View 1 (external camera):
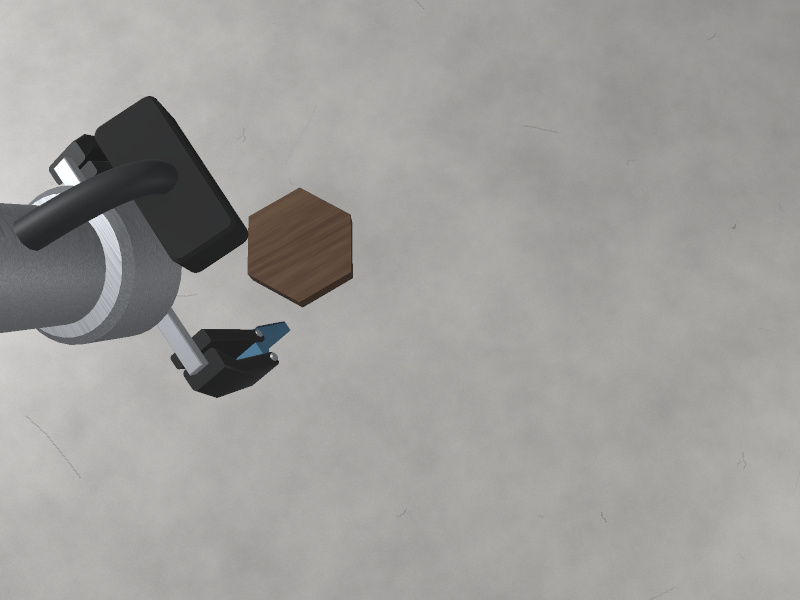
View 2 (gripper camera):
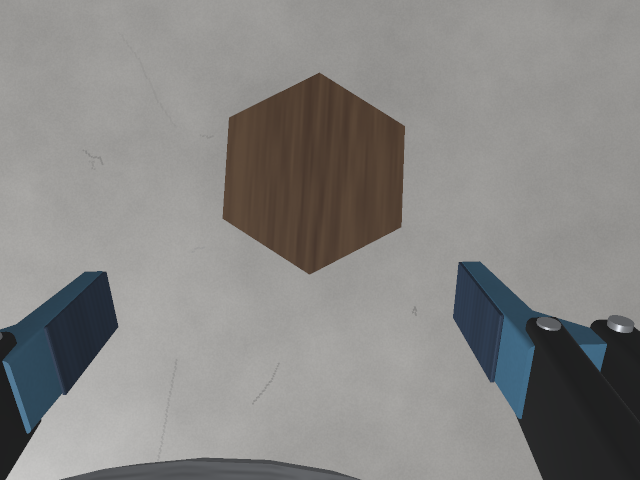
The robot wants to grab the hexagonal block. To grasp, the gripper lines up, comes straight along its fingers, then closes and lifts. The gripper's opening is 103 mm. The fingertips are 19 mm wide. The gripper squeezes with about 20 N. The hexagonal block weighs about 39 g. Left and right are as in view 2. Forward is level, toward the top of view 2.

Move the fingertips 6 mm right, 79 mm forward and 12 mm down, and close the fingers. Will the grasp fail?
Yes

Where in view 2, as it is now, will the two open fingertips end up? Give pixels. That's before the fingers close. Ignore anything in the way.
(155, 62) and (457, 55)

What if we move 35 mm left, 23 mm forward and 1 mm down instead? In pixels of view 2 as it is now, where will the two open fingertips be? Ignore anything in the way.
(2, 224) and (338, 216)

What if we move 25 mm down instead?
(145, 294) and (433, 287)
